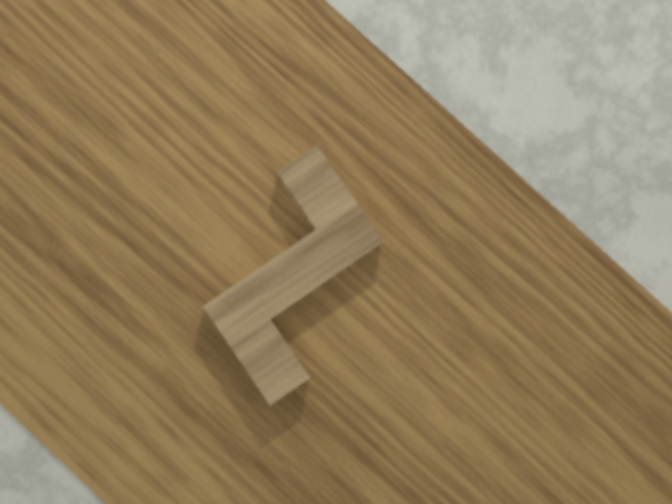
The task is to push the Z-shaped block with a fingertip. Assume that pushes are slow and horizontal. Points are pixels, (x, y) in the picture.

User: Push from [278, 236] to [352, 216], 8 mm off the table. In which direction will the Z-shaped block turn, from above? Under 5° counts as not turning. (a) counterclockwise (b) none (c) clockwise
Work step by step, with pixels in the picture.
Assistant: In the picture, it goes mostly right.
The center of mass is at [293, 274].
The push's line passes above the center of mass.
Pushing right, above the center of mass, turns it clockwise.
Answer: c
